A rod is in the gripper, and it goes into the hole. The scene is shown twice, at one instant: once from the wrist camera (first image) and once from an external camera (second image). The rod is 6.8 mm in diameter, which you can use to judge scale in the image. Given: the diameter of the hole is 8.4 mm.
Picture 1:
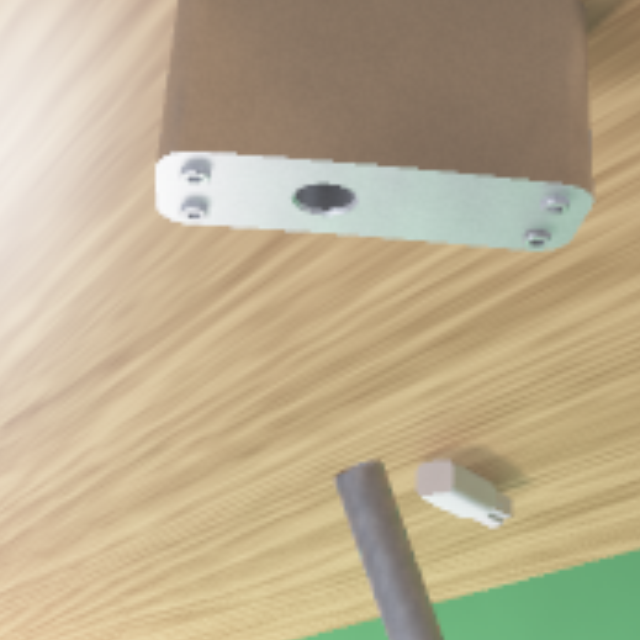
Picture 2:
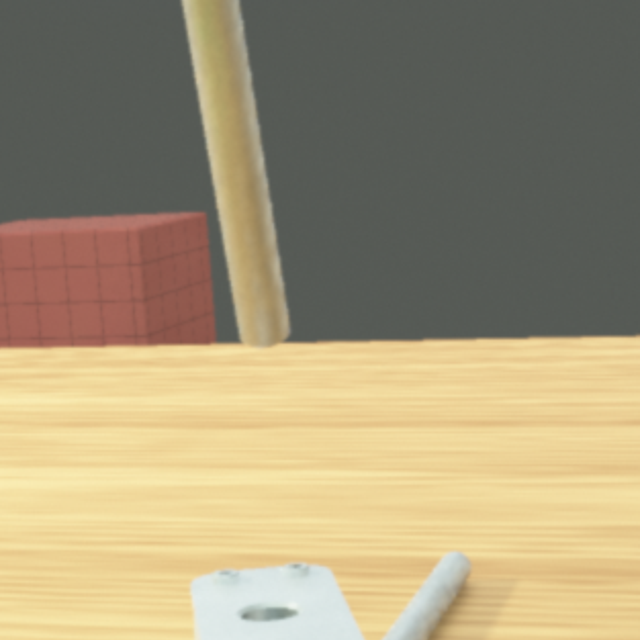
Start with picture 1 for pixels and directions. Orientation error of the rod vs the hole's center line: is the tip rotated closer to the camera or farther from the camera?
closer
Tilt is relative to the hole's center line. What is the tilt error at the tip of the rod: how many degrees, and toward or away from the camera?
8° toward the camera
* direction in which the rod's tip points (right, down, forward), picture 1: [-0.33, -0.94, 0.05]
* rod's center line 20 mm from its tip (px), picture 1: [406, 612]
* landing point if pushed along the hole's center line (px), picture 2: [287, 621]
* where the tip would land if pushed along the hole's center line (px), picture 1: [366, 196]
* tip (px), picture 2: [265, 337]
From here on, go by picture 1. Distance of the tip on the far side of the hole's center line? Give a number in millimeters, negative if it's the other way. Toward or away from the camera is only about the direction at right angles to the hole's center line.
-1.4
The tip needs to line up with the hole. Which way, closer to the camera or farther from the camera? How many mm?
farther, 1.4 mm
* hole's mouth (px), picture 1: [324, 200]
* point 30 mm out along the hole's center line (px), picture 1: [315, 397]
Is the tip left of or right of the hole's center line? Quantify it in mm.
right, 5.8 mm
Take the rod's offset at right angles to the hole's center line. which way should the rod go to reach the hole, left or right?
left
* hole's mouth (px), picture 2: [269, 611]
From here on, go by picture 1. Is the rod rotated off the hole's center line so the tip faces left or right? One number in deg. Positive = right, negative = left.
-20
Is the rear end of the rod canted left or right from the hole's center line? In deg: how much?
right, 20 degrees
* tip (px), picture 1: [357, 467]
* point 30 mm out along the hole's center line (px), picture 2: [254, 404]
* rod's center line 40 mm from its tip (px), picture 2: [220, 62]
